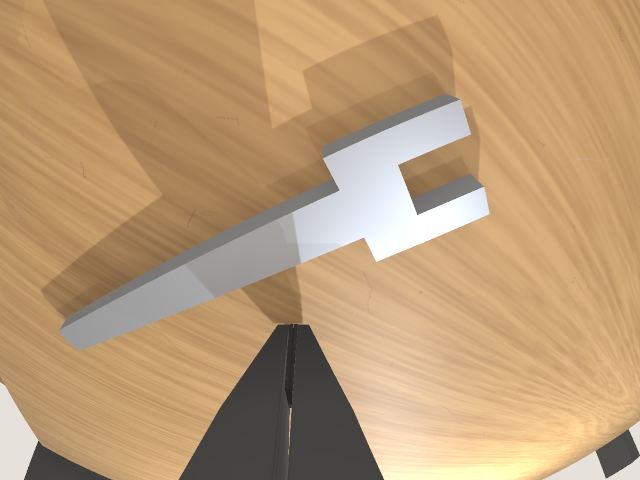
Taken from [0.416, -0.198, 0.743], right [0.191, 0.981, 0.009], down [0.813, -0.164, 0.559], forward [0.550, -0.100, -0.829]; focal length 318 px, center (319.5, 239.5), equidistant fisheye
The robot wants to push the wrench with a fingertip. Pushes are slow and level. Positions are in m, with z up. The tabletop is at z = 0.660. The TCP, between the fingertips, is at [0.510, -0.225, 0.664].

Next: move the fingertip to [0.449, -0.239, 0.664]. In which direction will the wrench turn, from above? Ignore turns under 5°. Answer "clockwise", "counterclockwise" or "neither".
counterclockwise
